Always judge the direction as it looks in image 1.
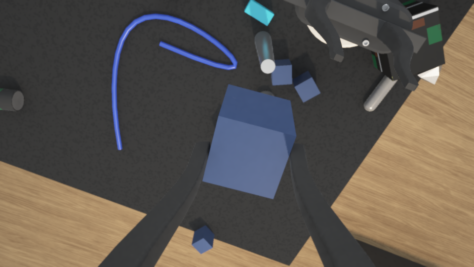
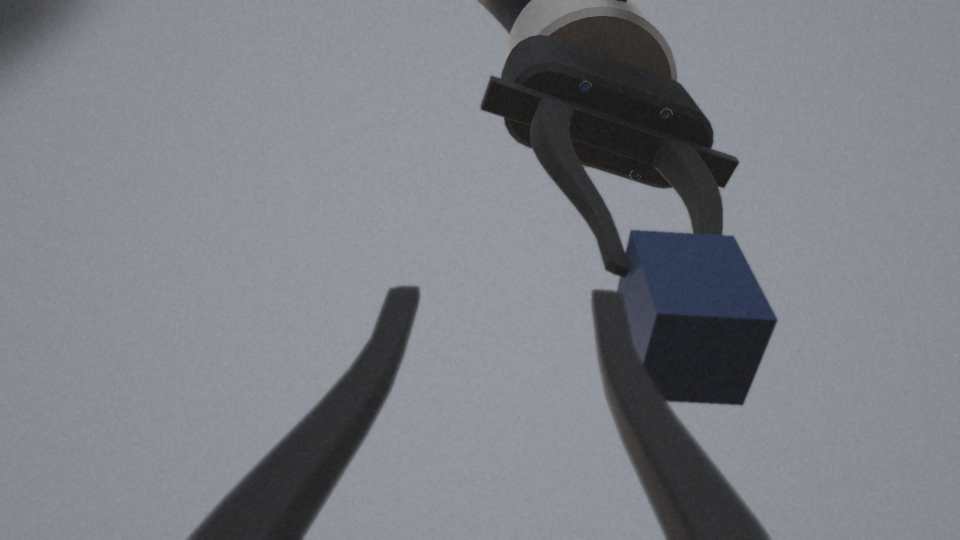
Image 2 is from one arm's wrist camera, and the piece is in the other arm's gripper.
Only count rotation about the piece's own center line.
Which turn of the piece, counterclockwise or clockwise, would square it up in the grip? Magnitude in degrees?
15 deg counterclockwise
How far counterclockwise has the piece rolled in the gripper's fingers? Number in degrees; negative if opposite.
-15
